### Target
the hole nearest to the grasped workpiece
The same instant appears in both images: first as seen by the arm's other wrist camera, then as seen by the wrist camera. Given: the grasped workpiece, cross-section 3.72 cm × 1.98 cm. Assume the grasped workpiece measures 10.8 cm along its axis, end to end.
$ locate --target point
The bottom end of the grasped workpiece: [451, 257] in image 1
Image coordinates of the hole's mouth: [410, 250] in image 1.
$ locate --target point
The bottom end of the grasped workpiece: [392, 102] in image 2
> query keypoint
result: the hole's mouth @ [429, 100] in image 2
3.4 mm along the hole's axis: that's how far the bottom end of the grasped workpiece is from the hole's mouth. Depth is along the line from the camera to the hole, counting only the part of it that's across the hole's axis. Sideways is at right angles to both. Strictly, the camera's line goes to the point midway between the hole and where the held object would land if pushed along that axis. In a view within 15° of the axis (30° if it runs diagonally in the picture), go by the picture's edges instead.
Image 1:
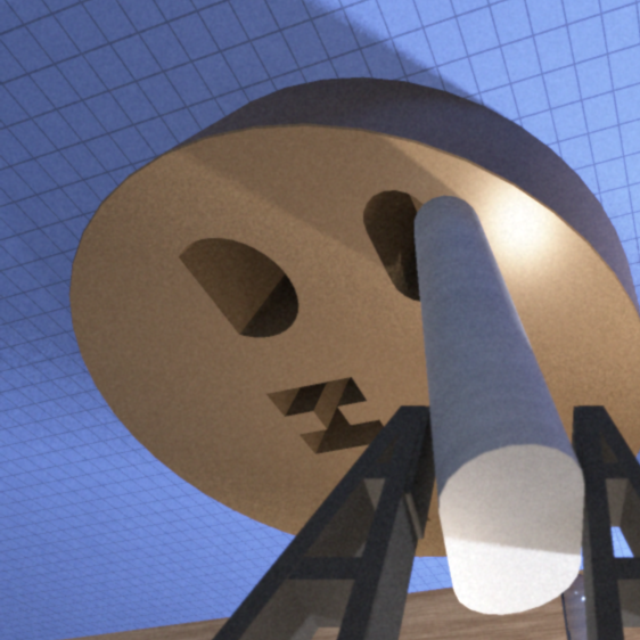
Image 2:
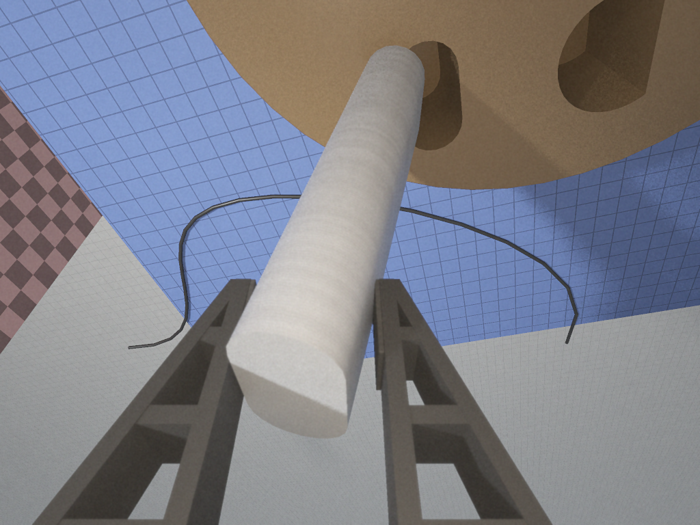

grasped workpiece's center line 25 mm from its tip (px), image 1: [459, 291]
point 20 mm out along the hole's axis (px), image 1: [396, 283]
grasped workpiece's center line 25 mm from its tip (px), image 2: [379, 141]
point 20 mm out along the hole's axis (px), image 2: [438, 124]
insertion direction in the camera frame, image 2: [0.00, -0.66, 0.75]
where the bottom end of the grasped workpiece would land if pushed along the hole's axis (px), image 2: [391, 98]
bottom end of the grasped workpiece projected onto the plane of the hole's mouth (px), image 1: [452, 251]

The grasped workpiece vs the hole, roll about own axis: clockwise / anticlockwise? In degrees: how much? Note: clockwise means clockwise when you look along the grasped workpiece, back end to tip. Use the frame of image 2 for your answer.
14° clockwise

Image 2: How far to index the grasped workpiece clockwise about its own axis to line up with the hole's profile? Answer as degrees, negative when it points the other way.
-14

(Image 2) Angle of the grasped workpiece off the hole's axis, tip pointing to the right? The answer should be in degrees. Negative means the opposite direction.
14

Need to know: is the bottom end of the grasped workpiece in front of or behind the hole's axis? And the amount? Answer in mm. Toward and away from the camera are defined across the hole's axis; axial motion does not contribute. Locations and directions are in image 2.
5.0 mm in front

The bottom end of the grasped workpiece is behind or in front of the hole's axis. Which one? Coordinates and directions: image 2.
in front

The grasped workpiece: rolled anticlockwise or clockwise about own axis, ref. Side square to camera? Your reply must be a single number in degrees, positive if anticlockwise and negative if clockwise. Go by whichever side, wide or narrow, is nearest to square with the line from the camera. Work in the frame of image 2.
15
